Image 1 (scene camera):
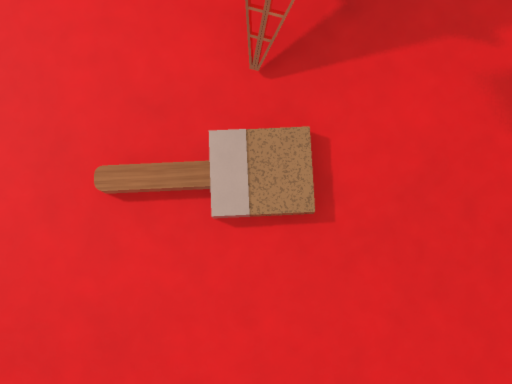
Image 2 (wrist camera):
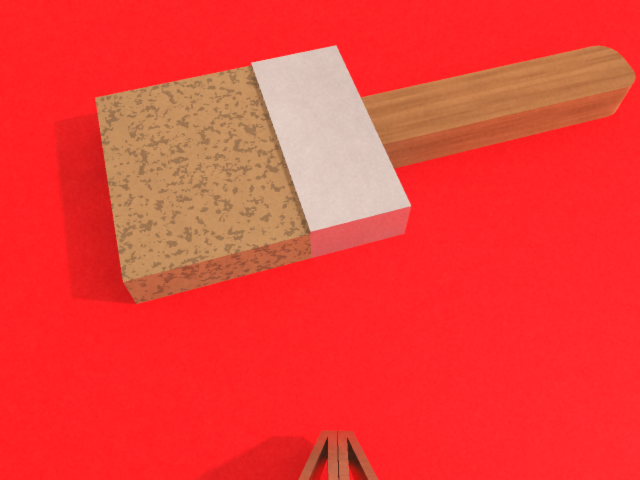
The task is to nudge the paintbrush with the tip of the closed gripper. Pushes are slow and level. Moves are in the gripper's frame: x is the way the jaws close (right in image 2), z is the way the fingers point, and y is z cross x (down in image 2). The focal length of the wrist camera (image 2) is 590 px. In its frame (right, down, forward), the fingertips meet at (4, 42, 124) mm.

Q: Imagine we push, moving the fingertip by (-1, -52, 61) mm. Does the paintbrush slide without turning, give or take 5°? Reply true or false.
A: true

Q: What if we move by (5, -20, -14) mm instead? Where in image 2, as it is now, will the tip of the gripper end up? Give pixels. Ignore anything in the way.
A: (369, 398)
